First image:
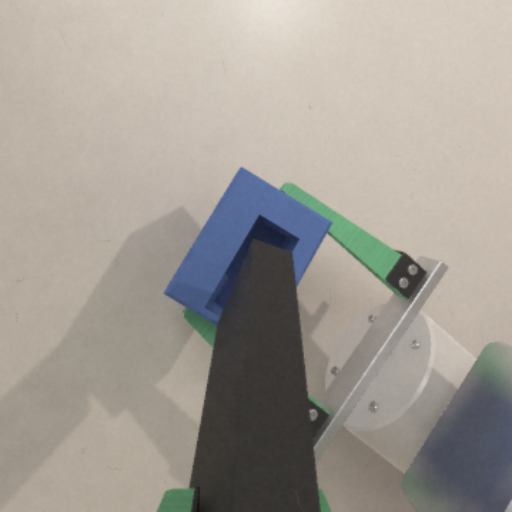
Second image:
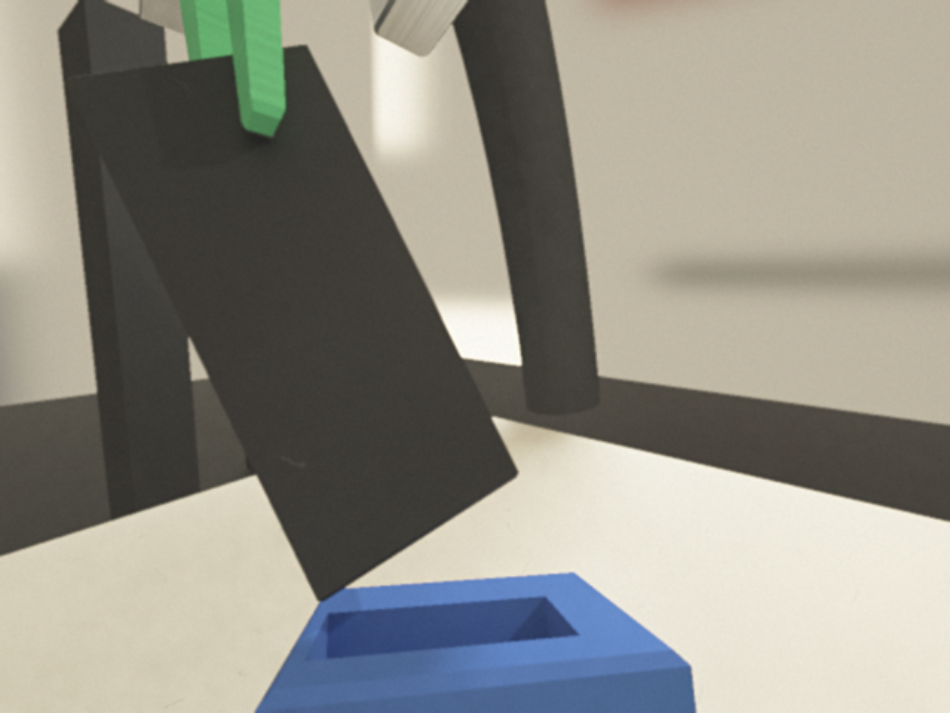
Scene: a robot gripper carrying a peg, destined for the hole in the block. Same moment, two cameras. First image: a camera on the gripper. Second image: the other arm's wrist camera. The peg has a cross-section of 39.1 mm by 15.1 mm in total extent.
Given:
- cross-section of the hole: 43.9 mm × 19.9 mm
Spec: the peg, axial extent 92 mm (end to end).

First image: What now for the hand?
Swing the peg's rear end 8° to the right and 25° toward the top of the picture, pivoting on its tip. Turn it 12° clockwise, as seen from its rear end. Shift the peg 1.7 mm to the right and 3.8 mm toward the top of the picture. Then guide it straight in.
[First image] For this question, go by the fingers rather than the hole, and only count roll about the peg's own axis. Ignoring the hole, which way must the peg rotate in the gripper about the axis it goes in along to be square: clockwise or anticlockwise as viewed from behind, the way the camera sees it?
anticlockwise
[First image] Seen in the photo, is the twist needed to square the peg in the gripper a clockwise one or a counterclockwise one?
It's a counterclockwise twist.
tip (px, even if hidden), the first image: (253, 287)
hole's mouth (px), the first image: (253, 272)
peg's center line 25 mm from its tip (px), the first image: (251, 333)
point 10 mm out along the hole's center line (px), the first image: (256, 275)
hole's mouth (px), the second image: (443, 623)
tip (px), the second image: (420, 527)
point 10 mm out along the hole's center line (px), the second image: (443, 564)
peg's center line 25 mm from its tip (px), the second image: (361, 406)
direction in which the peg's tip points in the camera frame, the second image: [0.44, 0.90, -0.02]
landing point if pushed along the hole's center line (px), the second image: (420, 626)
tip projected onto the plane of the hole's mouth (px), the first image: (248, 281)
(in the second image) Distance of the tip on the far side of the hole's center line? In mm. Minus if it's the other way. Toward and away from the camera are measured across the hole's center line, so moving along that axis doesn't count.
-0.6
